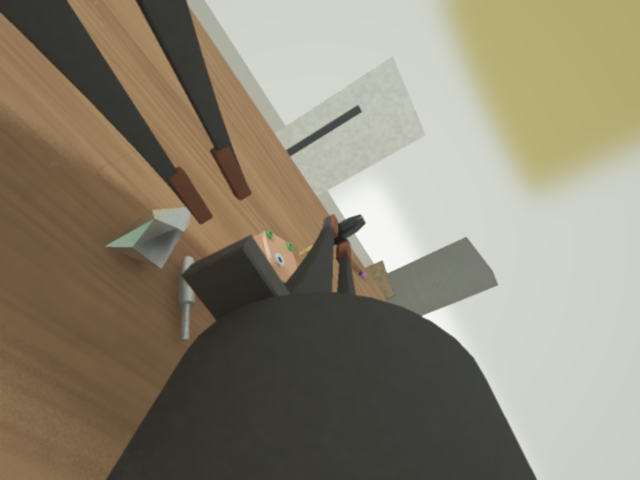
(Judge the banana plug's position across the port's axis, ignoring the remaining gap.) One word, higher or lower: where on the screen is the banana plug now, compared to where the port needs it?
lower
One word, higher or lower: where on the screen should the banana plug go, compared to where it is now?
higher
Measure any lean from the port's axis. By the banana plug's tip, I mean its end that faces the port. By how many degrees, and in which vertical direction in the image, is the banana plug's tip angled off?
3° down
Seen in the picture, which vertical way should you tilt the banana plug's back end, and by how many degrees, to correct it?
Down, 3°
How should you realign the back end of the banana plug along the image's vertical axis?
Tilt it down
